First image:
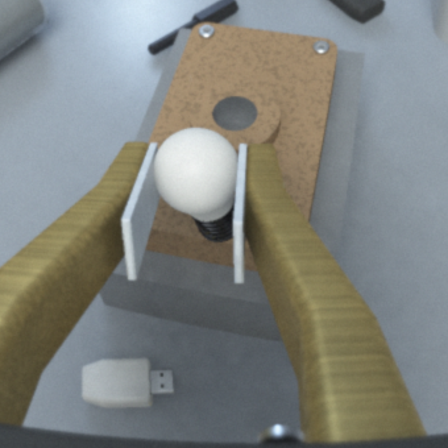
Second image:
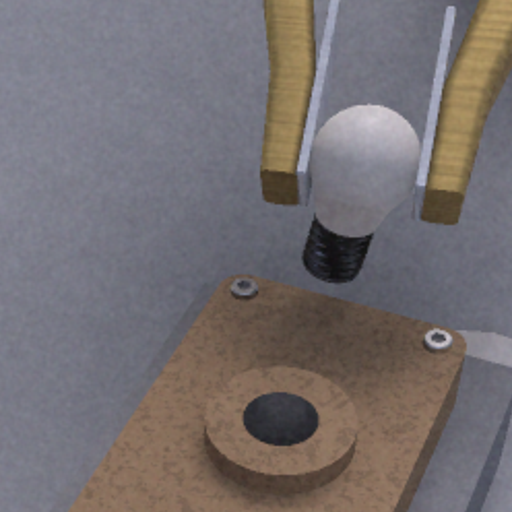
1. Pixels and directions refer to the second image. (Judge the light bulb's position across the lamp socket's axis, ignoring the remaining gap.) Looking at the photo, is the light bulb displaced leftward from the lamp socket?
No
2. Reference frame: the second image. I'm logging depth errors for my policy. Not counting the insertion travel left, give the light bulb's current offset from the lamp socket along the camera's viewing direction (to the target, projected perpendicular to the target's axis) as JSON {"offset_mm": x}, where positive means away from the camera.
{"offset_mm": 40}
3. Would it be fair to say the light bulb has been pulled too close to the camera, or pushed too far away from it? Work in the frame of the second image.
pushed
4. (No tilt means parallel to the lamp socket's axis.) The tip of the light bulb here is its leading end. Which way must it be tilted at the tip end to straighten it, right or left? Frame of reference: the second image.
right
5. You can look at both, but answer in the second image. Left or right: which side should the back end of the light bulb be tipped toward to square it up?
Left
